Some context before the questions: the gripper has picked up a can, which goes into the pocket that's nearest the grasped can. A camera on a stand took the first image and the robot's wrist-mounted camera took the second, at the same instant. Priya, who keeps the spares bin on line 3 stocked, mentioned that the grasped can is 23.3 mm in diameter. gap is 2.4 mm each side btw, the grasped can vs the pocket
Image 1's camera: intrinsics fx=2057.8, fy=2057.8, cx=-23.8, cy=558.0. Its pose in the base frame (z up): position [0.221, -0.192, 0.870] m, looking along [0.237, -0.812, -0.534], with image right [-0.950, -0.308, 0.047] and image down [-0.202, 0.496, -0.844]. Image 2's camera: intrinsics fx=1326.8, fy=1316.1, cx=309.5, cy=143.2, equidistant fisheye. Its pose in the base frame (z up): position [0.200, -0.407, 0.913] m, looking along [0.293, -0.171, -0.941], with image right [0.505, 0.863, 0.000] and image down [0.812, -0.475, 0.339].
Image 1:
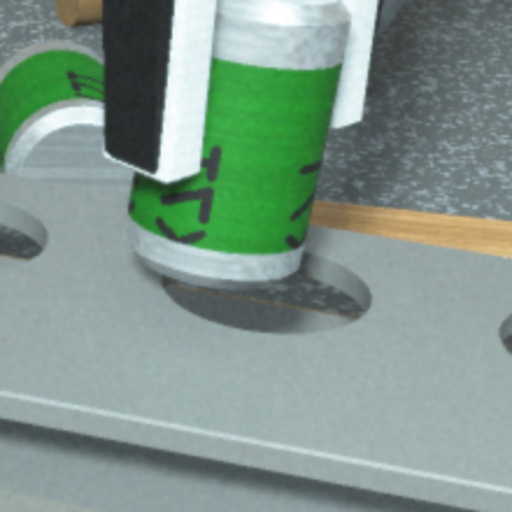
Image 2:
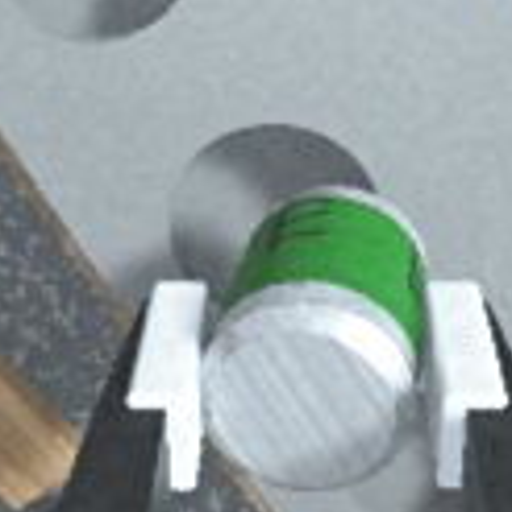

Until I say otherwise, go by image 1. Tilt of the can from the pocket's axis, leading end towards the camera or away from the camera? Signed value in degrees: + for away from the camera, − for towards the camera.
-5

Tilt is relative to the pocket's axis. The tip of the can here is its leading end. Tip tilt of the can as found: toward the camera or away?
As found, the tip is tilted 5° toward the camera.

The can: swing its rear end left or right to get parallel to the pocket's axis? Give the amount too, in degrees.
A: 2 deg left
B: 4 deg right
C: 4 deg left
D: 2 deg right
C

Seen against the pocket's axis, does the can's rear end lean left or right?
Right

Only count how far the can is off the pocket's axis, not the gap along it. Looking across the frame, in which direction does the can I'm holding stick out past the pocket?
To the left.

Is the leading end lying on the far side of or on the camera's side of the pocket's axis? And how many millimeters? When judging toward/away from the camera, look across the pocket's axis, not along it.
Camera's side, 4 mm

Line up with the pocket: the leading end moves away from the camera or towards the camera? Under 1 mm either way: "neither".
Away
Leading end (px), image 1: [209, 262]
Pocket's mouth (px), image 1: [266, 287]
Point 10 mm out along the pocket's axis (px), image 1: [275, 217]
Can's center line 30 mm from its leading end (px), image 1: [252, 35]
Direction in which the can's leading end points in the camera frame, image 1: [-0.13, 0.88, 0.46]
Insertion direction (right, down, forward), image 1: [-0.05, 0.84, 0.53]
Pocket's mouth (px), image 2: [274, 225]
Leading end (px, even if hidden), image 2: [337, 264]
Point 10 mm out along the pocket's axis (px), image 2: [272, 257]
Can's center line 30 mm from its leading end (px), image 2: [309, 381]
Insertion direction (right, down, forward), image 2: [0.00, -0.34, 0.94]
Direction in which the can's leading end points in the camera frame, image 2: [0.12, -0.34, 0.93]
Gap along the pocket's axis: 4 mm
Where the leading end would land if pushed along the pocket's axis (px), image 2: [336, 249]
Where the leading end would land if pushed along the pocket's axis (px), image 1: [205, 293]

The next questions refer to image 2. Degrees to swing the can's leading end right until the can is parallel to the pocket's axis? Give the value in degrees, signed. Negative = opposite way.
-7

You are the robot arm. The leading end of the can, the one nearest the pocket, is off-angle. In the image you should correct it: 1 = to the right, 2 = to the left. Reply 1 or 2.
2
